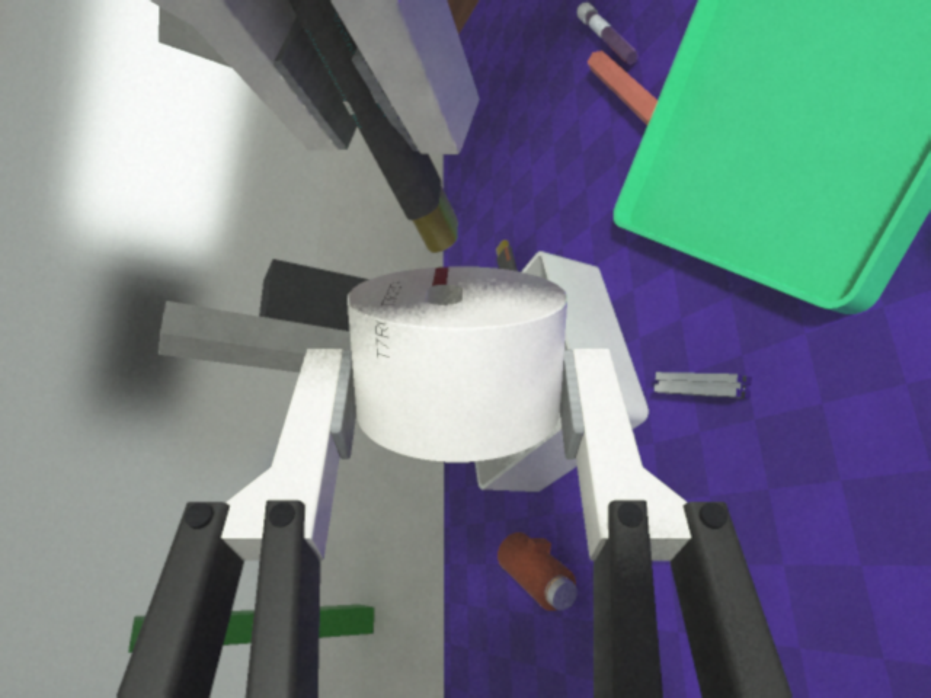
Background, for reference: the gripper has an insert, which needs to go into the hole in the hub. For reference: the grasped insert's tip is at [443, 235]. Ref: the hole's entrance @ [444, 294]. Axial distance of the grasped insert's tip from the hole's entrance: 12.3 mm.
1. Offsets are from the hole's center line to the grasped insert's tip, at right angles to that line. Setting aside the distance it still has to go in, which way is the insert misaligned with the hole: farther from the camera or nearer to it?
Farther
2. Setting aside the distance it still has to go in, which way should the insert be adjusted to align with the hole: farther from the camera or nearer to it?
Nearer
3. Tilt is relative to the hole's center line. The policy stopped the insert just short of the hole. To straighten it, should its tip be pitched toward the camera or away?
Its tip should be pitched toward the camera.
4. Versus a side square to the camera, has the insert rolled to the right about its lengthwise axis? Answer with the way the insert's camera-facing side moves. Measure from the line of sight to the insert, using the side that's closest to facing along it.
no
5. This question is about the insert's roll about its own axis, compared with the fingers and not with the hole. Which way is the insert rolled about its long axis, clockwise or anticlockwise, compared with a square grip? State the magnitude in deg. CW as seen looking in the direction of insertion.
25° anticlockwise
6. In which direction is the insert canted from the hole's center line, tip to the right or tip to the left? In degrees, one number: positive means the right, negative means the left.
25
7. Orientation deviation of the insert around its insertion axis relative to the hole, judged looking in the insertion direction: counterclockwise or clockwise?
clockwise
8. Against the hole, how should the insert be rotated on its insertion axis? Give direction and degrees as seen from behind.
Anticlockwise 4°
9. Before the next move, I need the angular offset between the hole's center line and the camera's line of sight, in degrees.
74
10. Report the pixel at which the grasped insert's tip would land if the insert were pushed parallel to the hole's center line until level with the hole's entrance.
[444, 291]
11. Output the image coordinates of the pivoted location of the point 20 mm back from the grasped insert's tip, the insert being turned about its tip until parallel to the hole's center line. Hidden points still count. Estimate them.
[442, 134]
